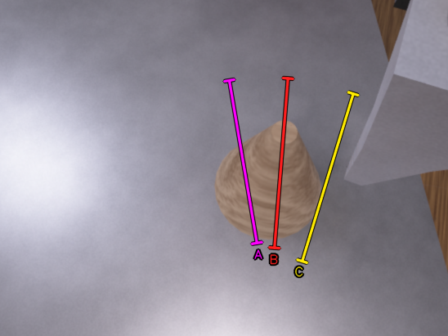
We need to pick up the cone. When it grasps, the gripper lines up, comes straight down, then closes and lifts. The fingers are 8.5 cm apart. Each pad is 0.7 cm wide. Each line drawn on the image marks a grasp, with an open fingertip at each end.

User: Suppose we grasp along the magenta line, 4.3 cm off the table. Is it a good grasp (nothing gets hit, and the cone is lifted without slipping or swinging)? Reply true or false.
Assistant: false
